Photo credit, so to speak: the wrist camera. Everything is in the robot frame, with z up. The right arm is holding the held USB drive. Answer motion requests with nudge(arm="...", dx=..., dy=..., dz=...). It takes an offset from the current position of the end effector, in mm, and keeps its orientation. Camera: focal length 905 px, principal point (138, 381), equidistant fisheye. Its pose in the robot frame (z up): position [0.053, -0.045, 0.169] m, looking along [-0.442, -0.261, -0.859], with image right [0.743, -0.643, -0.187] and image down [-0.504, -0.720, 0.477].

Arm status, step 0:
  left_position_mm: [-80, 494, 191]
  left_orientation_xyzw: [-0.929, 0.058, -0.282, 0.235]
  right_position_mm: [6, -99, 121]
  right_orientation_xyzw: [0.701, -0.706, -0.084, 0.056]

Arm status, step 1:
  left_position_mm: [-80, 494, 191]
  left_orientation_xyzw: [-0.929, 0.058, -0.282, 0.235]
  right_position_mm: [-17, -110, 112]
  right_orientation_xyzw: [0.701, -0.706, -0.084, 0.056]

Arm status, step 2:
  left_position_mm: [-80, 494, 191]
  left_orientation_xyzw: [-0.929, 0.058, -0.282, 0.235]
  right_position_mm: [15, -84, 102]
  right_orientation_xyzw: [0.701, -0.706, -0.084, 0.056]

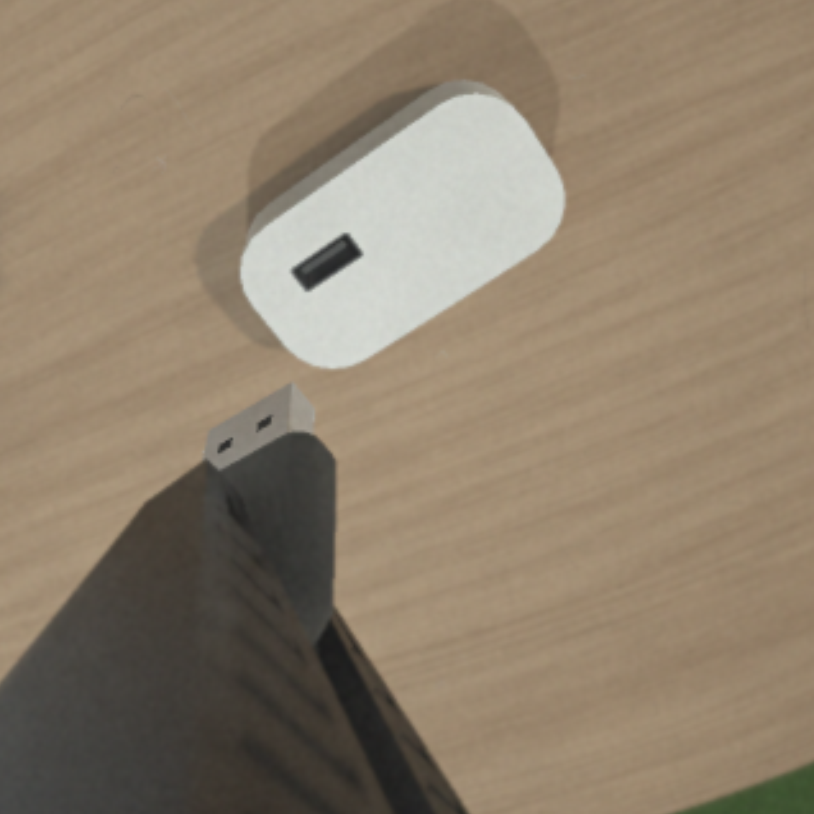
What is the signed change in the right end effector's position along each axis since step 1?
[32, 26, -10]
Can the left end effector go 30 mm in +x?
nudge(arm="left", dx=30, dy=0, dz=0)
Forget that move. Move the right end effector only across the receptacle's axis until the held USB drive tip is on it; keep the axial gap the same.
nudge(arm="right", dx=2, dy=-10, dz=0)
